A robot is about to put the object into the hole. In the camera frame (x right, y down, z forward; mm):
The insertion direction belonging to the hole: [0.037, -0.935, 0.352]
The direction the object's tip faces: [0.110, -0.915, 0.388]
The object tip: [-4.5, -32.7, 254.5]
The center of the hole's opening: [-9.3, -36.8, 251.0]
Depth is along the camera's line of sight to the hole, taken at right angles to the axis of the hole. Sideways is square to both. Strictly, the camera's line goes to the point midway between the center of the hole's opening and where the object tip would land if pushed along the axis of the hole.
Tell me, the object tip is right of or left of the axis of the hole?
right
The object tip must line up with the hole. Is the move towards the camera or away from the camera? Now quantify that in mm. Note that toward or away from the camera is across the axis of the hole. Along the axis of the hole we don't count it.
towards, 4 mm
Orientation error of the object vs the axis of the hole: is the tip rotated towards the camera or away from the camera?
away
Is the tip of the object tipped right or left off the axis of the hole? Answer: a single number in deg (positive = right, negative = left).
4.3
